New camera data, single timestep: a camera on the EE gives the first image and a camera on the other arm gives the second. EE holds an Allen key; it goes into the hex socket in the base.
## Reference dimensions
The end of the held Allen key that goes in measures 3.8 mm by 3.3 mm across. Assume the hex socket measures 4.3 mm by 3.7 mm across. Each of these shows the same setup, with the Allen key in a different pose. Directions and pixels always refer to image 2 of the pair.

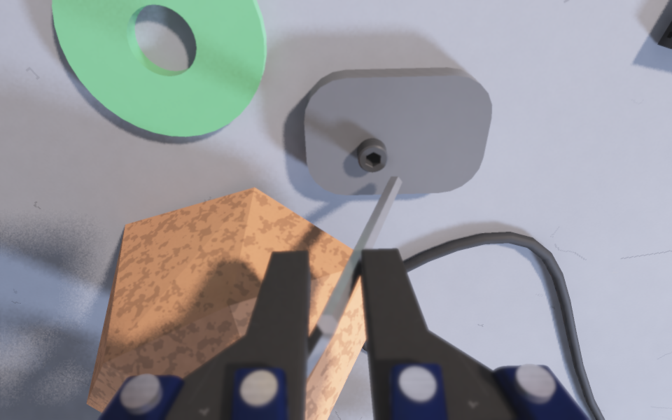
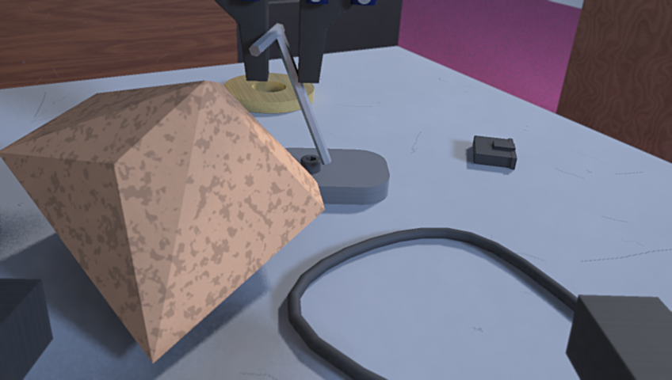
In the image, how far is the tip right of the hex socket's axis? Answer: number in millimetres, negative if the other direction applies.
+6.1
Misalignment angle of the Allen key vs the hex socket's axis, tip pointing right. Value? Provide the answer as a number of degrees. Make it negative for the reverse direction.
+21.0
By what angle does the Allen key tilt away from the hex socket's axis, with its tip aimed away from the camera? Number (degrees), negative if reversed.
+0.7
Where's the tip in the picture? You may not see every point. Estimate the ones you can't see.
(326, 162)
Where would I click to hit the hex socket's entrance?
(310, 158)
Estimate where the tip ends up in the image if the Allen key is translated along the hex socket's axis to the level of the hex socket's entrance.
(326, 165)
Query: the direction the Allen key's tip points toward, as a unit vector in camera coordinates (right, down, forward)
[0.31, 0.83, 0.47]
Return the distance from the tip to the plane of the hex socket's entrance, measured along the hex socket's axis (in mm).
1.2

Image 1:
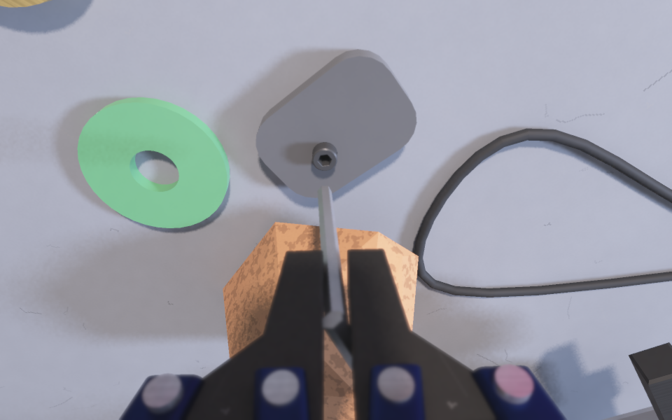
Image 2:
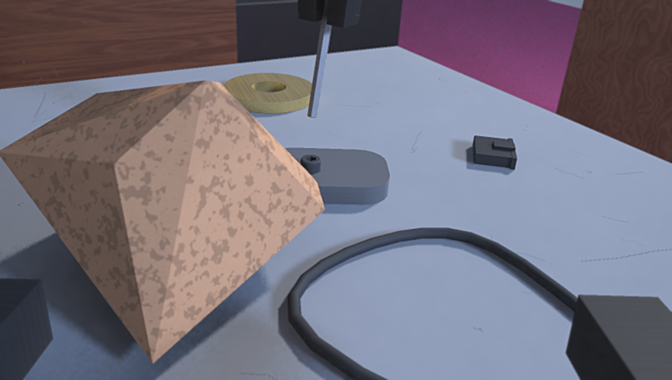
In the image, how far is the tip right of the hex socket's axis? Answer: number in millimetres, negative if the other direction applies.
-0.1
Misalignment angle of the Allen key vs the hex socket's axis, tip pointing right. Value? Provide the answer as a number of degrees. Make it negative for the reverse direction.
-6.8
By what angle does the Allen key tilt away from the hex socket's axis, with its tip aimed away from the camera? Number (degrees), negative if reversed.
-4.6
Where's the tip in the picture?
(312, 116)
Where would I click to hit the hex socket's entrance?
(310, 158)
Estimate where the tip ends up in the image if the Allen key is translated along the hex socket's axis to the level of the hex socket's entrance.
(310, 158)
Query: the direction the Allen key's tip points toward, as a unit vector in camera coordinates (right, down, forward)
[-0.17, 0.90, 0.40]
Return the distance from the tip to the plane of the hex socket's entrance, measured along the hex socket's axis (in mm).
17.1
